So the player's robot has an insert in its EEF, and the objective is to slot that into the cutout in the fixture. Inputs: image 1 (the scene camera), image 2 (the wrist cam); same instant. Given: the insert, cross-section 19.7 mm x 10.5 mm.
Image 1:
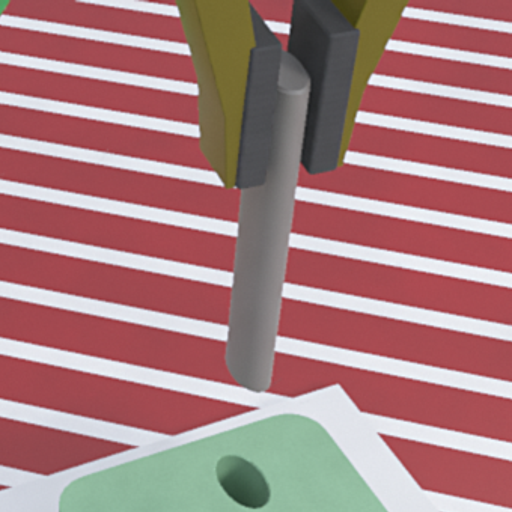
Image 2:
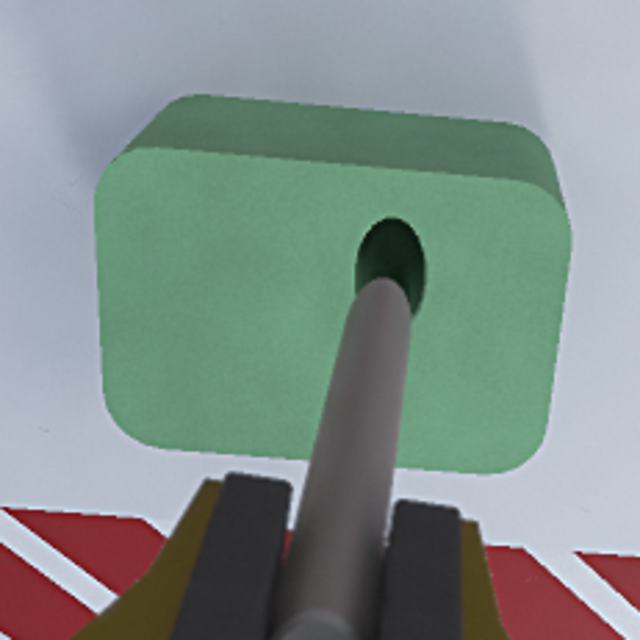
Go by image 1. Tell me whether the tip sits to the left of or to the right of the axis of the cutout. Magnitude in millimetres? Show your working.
Tip at [247, 370], cutout at [242, 480]
Gap along the axis ≈ 40.1 mm
Pushed straight in, it lands at [234, 471]
Its miss has a component of 8.7 px to the left
Scale that way ≈ 3.44 px/mm
Offset = 8.7 / 3.44 = 2.5 mm
Answer: left, 2.5 mm
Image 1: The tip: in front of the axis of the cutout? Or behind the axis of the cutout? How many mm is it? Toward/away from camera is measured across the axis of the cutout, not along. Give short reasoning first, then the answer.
Image 1: tip at [247, 370], cutout at [242, 480]
Image 2: tip at [376, 336], cutout at [389, 277]
Let g be the gap along the axis, d the offset away from image 1's camera, and s the offset to the right in image 1
s ≈ -2.5 mm
In image 1 it looks 29.8 mm out along the axis: 0.68 g + 0.73 d = 29.8
In image 2 it looks 9.3 mm out along the axis: 0.33 g - 0.83 d + 0.45 s = 9.3
Solving: g = 40.2 mm, d = 3.4 mm
Answer: behind, 3.4 mm
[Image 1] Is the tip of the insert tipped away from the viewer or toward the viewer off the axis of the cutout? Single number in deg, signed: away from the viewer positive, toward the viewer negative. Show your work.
If it were straight, the insert would be seen about 47° from end-on
It's seen about 47° from end-on
Its rear end leans 47 - 47 = 0°
Answer: 0
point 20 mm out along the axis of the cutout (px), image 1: [248, 432]
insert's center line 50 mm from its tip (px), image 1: [264, 218]
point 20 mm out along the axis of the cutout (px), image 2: [383, 316]
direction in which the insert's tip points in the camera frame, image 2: [0.01, -0.48, 0.88]
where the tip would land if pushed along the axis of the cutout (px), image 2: [389, 255]
